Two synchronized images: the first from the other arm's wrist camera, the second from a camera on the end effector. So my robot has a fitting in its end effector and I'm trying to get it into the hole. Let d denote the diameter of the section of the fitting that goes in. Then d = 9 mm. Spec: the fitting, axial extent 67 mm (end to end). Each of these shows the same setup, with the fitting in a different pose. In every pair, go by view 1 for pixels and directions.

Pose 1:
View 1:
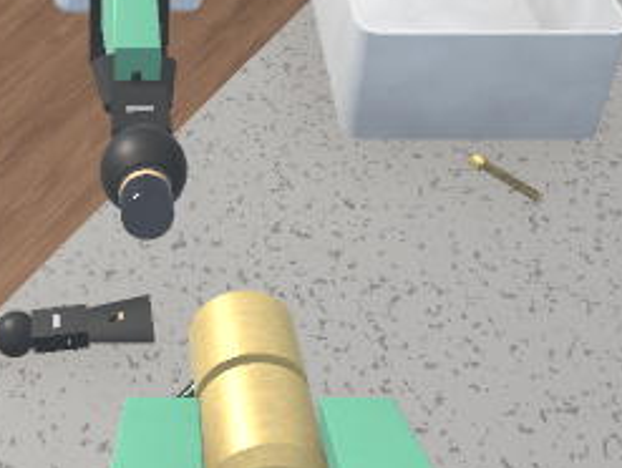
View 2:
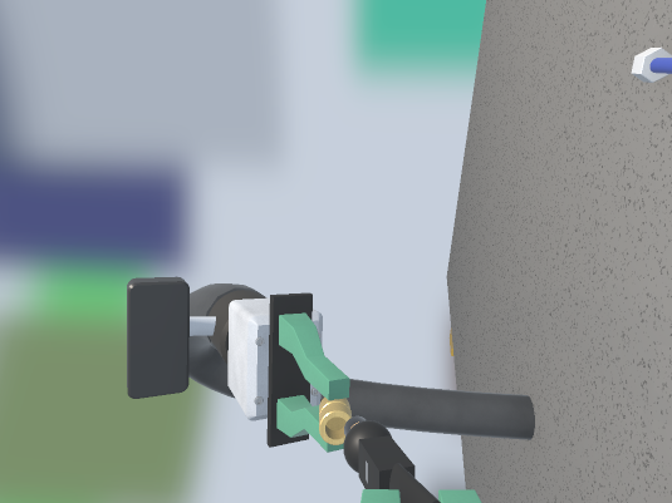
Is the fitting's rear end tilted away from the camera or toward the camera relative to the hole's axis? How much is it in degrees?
away, 10 degrees
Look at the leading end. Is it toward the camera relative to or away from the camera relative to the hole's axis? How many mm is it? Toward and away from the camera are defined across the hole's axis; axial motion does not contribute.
away, 4.1 mm
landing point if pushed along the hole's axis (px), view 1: (156, 362)

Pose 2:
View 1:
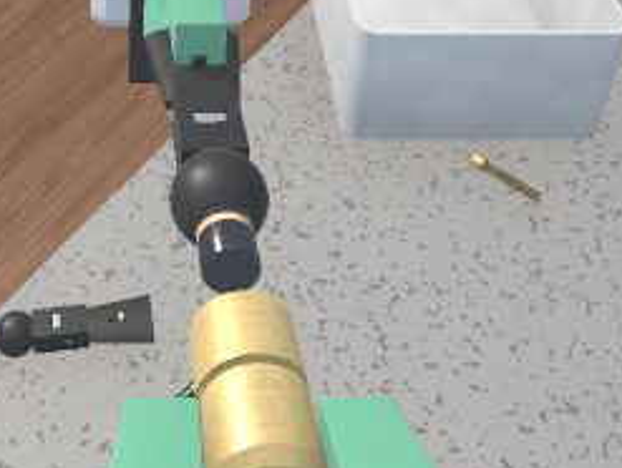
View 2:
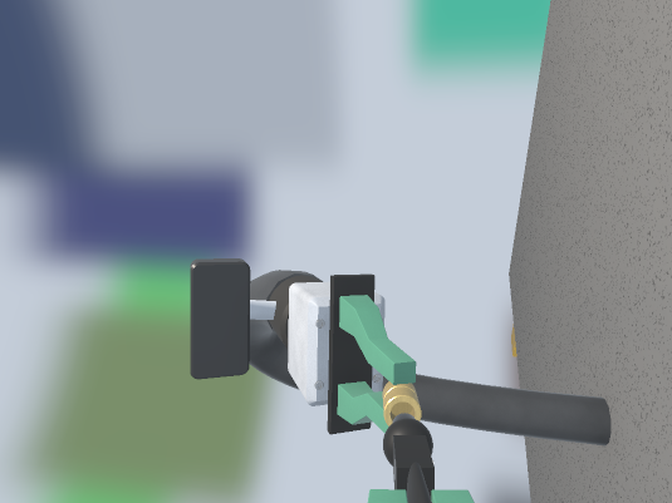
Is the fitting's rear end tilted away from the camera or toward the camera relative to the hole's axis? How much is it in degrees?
0 degrees
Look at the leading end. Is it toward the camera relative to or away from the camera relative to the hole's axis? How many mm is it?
0.0 mm
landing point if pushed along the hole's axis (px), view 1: (241, 329)
